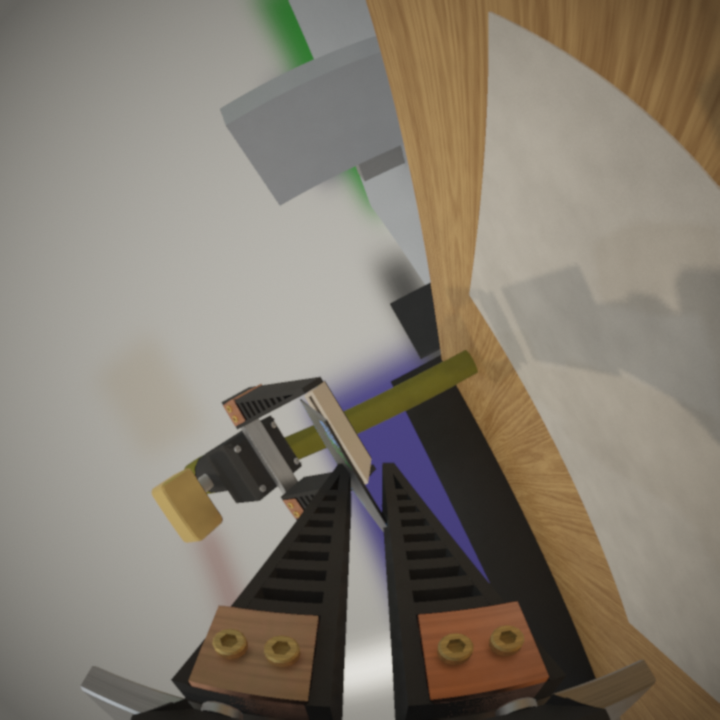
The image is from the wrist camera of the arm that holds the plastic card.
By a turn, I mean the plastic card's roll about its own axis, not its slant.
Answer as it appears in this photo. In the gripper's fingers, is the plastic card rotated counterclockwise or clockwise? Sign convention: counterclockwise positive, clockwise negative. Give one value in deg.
28
